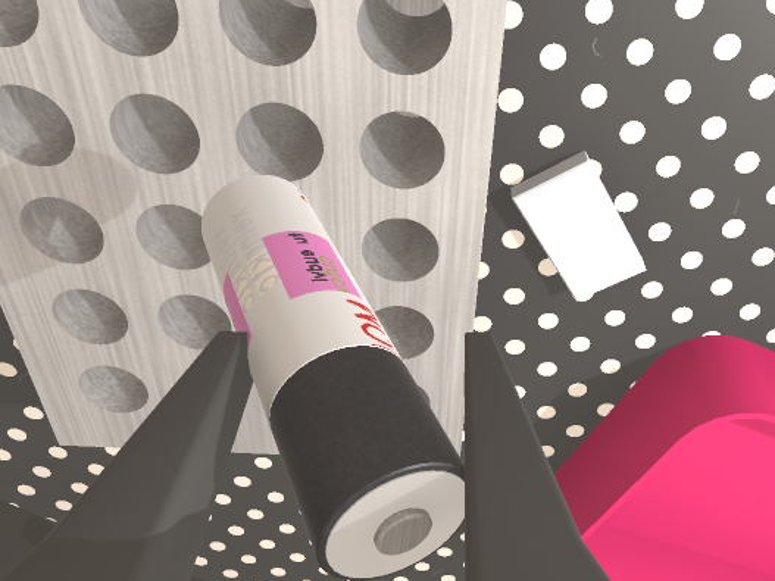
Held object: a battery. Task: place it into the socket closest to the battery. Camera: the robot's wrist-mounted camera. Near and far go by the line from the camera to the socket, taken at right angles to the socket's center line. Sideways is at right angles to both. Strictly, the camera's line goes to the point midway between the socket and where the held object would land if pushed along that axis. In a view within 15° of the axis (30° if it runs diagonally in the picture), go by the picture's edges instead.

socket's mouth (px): x=279, y=143
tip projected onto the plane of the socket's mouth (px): x=299, y=123
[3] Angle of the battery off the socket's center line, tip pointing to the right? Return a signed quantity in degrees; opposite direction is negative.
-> -23.0
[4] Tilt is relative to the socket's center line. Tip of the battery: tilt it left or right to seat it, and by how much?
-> Right by 23.0°
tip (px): x=257, y=222
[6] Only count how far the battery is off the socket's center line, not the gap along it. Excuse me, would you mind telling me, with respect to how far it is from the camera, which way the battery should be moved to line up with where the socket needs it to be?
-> Farther from the camera
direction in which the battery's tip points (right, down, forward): [-0.44, -0.57, 0.69]
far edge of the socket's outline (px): x=265, y=176
